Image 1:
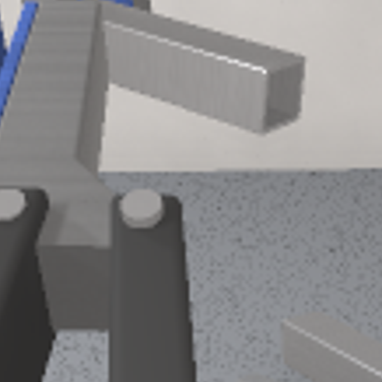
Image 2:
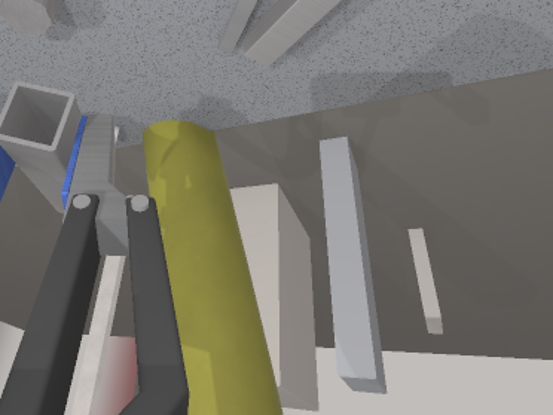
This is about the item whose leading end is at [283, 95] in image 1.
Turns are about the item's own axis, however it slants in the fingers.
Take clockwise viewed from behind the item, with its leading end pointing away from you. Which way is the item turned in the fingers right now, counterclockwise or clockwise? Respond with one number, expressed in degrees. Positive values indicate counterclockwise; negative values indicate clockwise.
-14
